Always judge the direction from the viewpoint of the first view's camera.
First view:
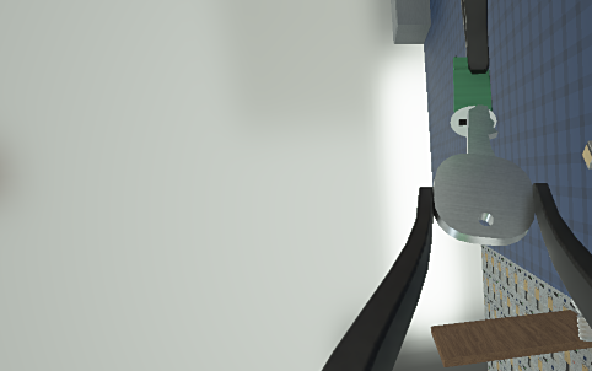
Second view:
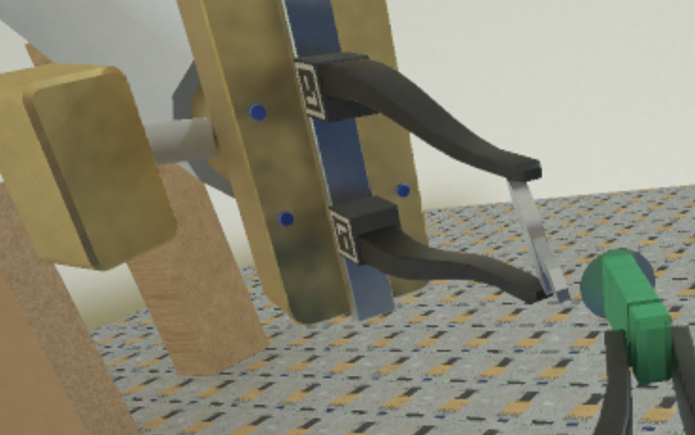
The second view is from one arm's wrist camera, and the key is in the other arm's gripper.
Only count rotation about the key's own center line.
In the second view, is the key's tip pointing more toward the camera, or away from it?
toward
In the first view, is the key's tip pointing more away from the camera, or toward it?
away
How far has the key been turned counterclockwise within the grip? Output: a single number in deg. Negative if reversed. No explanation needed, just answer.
-11
